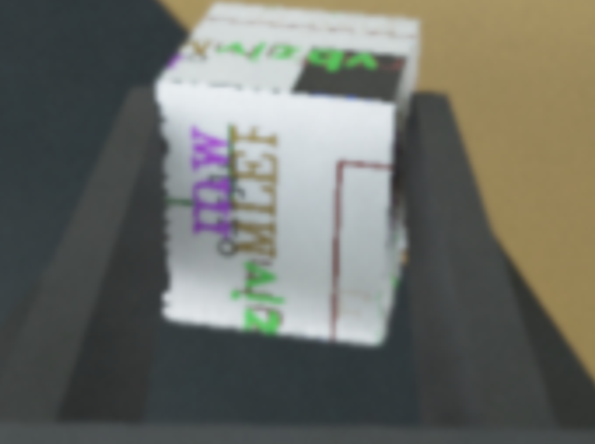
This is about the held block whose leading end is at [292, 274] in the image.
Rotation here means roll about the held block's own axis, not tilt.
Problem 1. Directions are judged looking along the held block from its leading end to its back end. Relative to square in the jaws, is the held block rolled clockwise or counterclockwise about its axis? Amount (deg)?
counterclockwise, 10 degrees

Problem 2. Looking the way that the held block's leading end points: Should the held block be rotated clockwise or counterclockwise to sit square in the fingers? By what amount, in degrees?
counterclockwise, 10 degrees
